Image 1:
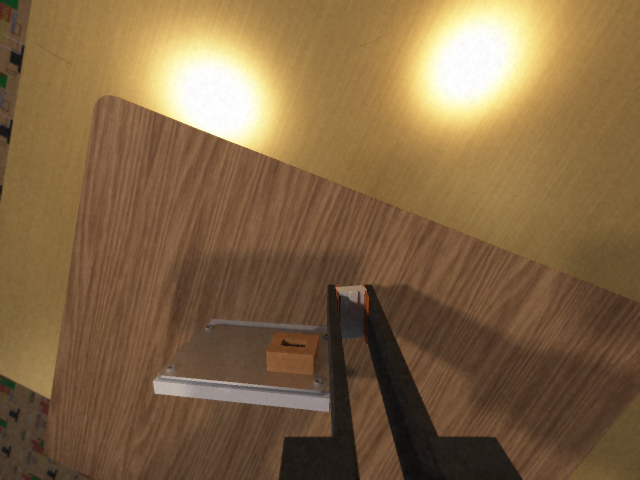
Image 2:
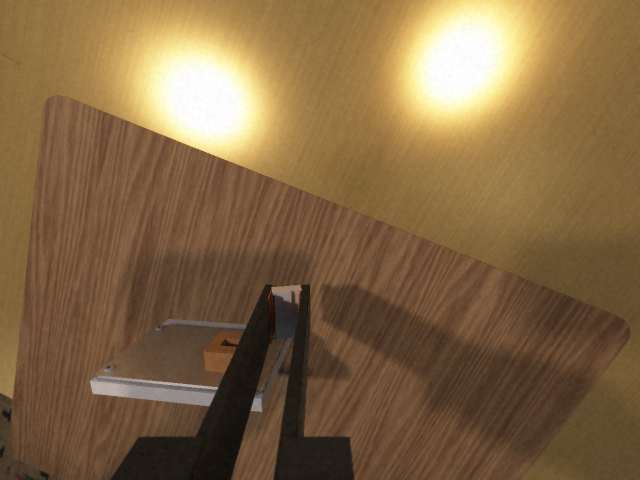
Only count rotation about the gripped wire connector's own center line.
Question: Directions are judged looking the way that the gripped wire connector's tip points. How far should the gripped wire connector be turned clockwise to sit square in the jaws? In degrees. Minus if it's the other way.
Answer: 13

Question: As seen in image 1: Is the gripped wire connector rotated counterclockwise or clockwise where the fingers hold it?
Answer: Counterclockwise
